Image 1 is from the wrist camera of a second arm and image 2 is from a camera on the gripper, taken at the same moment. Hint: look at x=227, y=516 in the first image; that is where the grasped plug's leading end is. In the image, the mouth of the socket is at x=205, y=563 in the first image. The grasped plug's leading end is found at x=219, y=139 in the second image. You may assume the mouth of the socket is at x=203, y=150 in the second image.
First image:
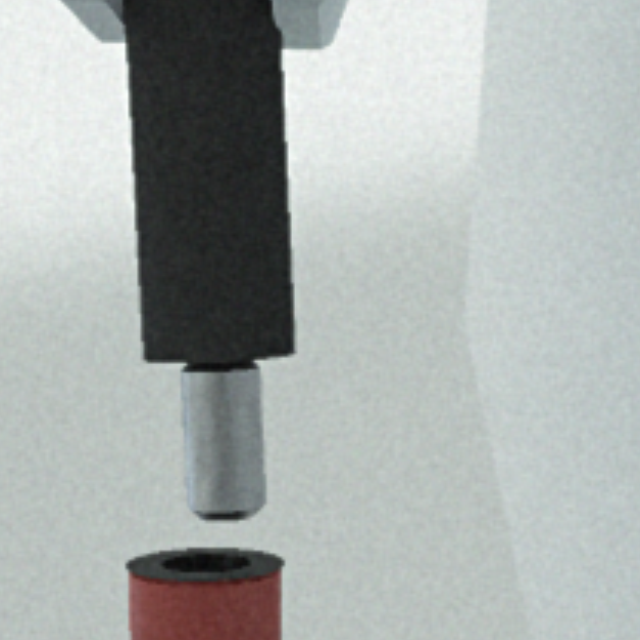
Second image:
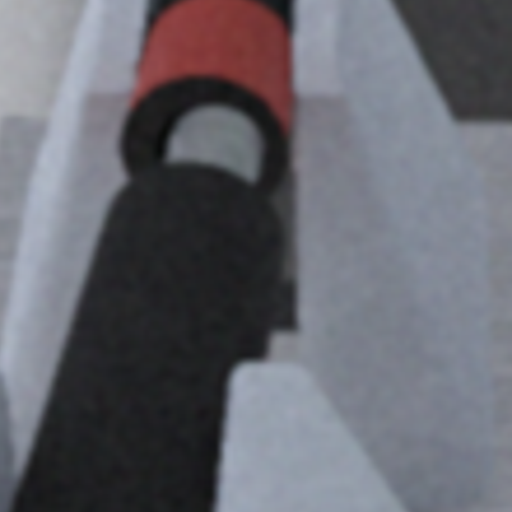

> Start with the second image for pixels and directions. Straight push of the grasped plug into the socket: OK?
Not yet. Shift the grasped plug 1 mm to the left and 3 mm away from the viewer. Then push it straight in.

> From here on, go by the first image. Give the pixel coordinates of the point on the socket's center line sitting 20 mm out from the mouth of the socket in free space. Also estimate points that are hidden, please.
x=203, y=264

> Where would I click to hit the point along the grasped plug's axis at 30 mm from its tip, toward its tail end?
x=205, y=71

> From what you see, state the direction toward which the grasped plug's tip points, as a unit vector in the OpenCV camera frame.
[0.04, 0.99, 0.10]

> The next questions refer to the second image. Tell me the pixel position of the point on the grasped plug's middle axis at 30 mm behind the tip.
x=139, y=461

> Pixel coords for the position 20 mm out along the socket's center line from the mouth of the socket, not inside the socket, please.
x=168, y=335

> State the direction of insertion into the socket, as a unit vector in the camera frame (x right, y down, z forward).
[0.06, -0.41, 0.91]

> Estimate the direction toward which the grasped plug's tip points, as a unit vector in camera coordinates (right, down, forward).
[0.10, -0.44, 0.89]

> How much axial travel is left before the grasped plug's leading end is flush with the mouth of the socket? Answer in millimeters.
3 mm

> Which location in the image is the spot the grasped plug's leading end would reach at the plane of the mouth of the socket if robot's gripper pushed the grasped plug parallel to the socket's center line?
x=223, y=116

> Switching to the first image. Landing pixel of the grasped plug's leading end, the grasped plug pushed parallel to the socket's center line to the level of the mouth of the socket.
x=227, y=556

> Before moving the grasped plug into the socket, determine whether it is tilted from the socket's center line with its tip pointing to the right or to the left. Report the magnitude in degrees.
right, 2.4 degrees

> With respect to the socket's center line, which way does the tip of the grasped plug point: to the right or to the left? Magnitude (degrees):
right, 2.4 degrees
